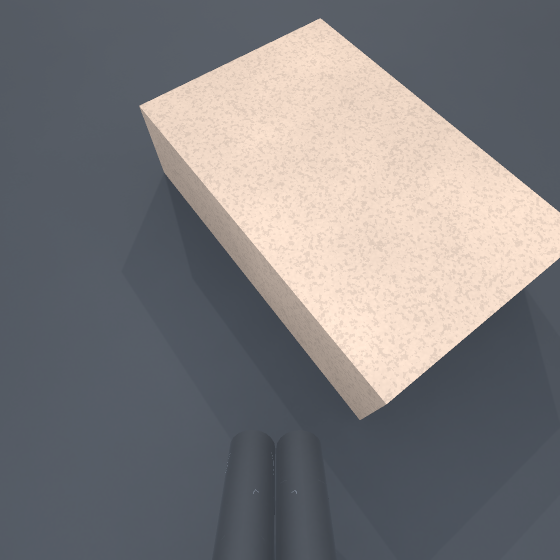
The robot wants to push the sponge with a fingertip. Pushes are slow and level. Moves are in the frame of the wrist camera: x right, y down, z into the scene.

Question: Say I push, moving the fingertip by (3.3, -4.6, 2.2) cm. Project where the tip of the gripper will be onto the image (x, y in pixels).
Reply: (391, 269)

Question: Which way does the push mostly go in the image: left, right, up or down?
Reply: up

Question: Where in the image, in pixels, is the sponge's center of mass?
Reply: (338, 198)

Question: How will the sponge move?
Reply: It slides, and turns counterclockwise by about 30° (seen from above).

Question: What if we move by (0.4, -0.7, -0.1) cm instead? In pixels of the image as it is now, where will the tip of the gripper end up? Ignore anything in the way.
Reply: (293, 436)
